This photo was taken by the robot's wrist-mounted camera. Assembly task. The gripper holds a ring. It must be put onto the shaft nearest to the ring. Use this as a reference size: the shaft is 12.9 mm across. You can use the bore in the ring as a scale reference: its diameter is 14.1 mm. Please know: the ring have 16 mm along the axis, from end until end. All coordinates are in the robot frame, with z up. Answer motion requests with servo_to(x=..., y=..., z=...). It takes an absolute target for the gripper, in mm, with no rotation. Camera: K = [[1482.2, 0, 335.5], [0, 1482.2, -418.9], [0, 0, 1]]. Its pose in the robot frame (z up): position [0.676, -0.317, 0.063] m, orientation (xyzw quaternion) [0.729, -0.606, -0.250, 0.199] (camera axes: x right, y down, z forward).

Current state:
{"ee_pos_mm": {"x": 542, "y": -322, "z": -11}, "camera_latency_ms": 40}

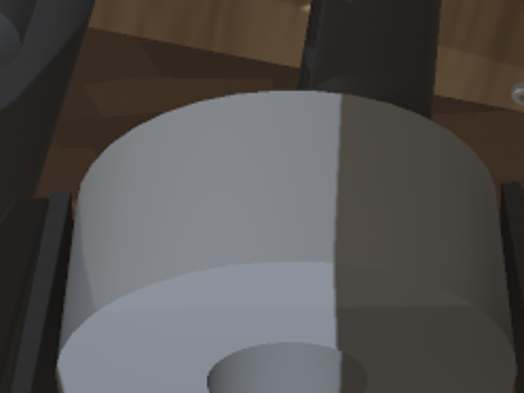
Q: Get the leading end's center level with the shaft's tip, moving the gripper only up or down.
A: servo_to(x=542, y=-322, z=-21)
